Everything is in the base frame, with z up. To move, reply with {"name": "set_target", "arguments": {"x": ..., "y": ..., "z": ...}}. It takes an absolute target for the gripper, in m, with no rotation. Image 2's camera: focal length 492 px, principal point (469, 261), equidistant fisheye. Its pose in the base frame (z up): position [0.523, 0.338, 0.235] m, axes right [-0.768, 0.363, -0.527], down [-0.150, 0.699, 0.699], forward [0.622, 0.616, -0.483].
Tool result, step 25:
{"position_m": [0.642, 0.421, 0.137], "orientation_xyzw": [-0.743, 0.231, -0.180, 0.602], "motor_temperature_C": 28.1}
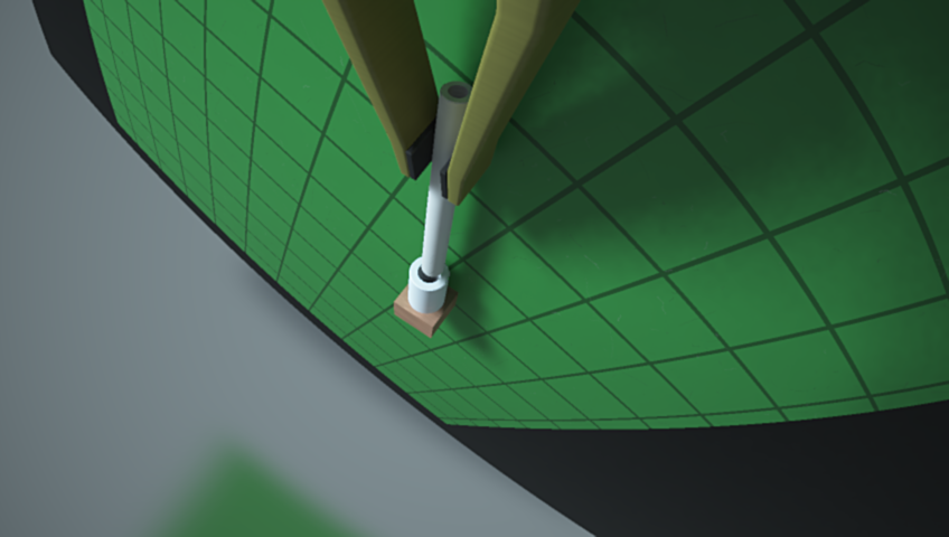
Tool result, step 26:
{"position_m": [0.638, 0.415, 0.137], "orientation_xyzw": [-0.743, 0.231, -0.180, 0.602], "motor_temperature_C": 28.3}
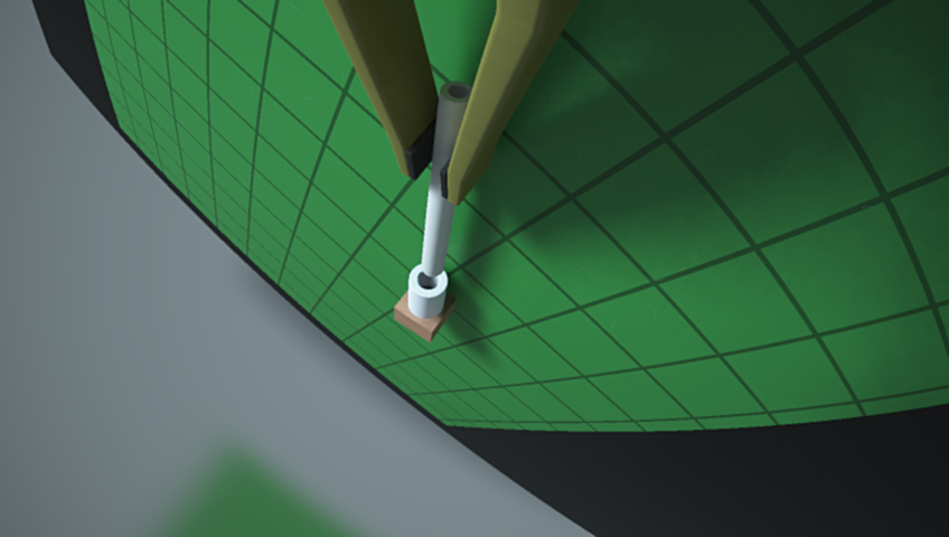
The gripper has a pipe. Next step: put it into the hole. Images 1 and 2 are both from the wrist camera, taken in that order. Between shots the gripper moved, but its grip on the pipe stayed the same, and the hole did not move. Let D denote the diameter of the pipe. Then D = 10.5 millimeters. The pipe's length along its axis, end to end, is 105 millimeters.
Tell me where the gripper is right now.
[0.638, 0.415, 0.137]
